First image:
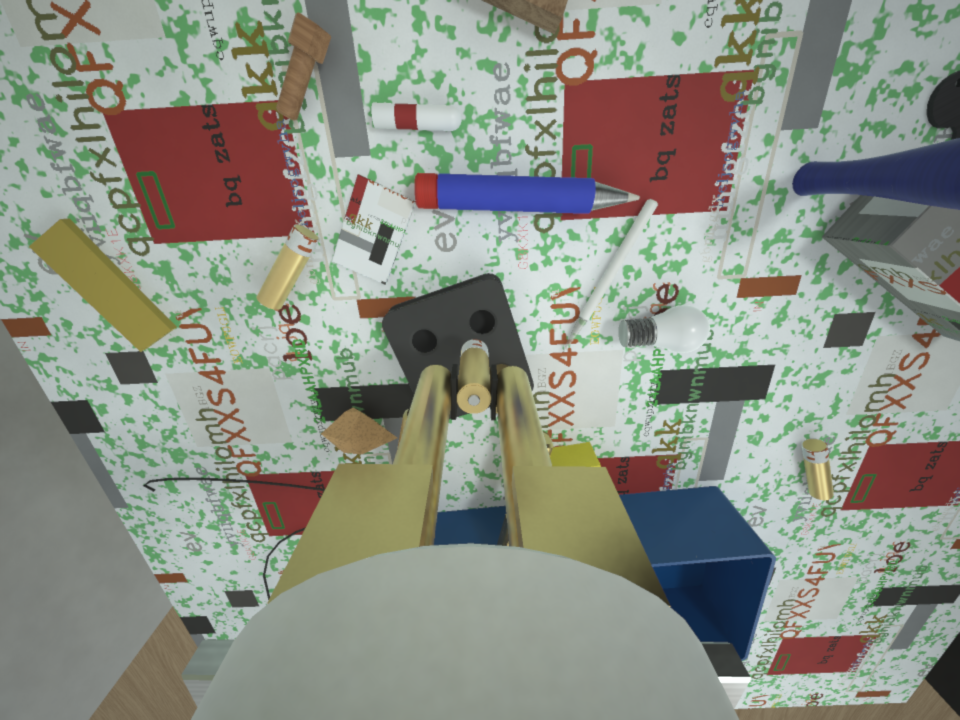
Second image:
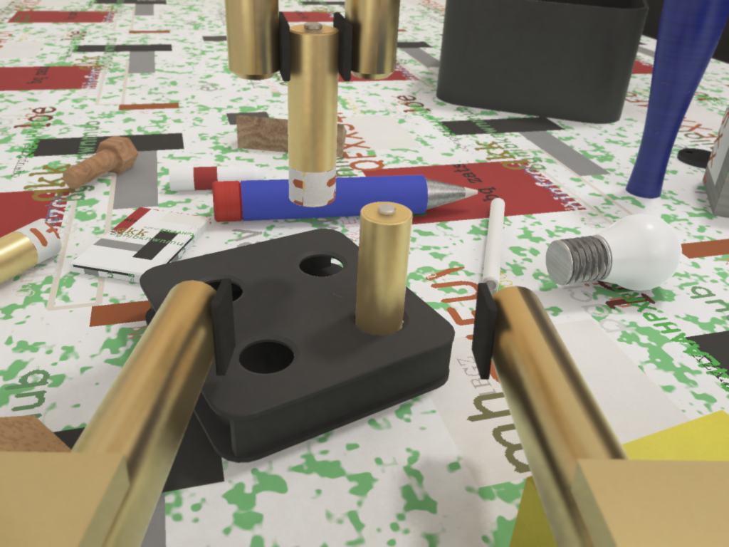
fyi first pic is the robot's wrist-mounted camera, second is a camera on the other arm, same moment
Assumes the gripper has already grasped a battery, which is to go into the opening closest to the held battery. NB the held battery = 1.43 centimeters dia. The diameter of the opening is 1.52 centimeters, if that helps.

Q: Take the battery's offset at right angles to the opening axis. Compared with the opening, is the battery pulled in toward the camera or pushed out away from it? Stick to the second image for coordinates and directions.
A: Pulled in
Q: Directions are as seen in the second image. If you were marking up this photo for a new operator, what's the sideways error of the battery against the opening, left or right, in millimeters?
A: Left, 3.1 mm
